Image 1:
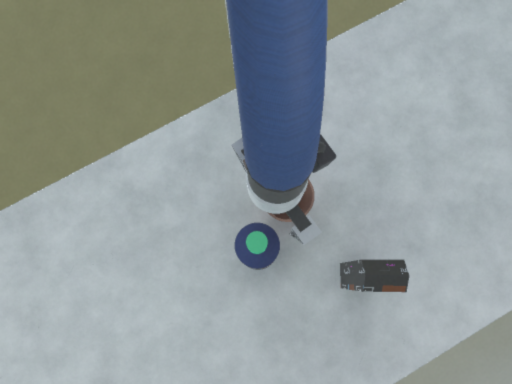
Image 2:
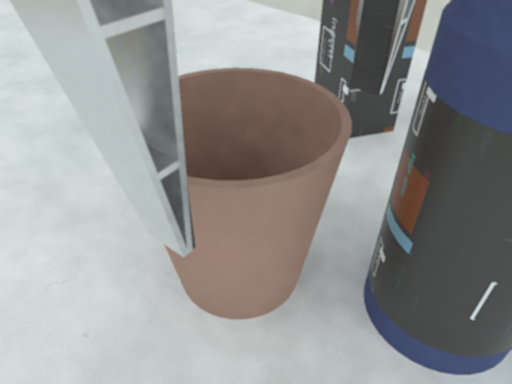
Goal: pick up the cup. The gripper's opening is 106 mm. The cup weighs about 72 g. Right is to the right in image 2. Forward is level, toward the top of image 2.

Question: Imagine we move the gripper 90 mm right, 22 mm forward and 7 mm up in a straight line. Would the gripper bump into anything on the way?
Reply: Yes
